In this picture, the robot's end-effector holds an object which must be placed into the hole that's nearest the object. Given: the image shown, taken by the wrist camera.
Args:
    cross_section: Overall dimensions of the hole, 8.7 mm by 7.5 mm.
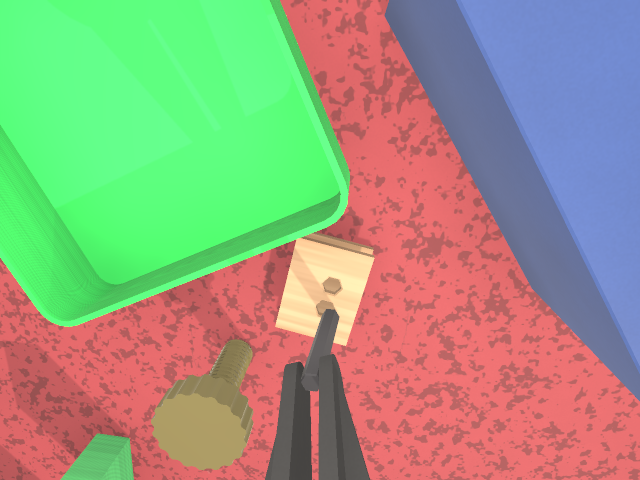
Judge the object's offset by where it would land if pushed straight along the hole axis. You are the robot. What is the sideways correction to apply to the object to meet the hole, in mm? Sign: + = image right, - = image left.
-2.9 mm

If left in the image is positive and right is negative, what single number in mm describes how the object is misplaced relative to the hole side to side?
-2.9 mm

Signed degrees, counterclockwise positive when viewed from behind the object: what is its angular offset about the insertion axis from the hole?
+15

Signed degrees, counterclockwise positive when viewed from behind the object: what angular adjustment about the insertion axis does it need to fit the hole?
-15

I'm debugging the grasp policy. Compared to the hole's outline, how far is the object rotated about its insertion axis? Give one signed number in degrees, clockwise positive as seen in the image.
-15°

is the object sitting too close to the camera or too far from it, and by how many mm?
too far from the camera, 2.0 mm

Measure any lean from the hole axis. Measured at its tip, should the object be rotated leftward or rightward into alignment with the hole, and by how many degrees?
Leftward, 5°

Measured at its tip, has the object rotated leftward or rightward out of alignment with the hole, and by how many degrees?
Rightward, 5°

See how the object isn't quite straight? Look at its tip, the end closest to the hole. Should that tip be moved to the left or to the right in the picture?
Left
